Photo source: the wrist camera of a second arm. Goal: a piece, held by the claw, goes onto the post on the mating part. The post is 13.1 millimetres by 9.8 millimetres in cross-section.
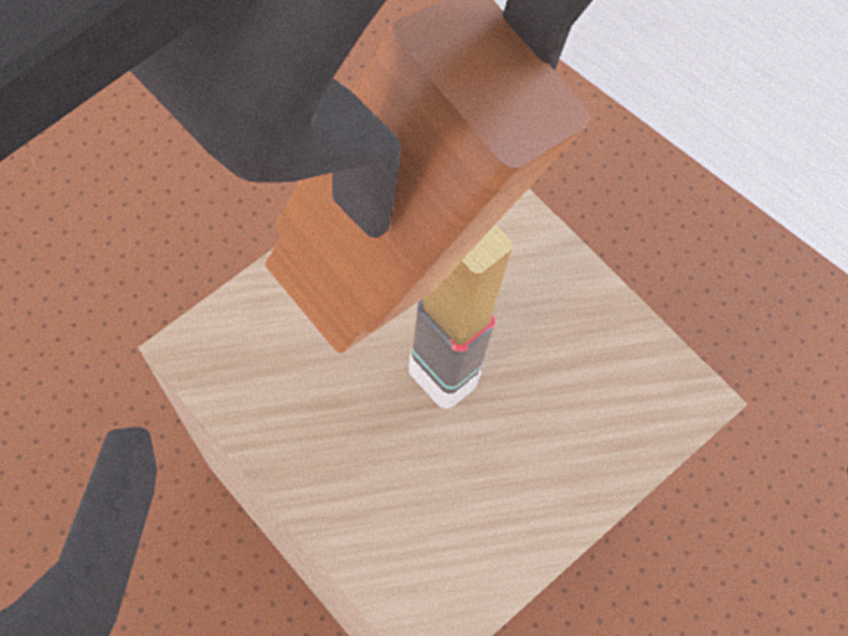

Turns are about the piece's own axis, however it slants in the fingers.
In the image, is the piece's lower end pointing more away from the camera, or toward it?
Away
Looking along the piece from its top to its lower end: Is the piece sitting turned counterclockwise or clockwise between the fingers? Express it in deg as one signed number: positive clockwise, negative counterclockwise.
2
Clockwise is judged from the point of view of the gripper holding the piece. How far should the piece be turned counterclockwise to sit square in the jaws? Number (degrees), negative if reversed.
2
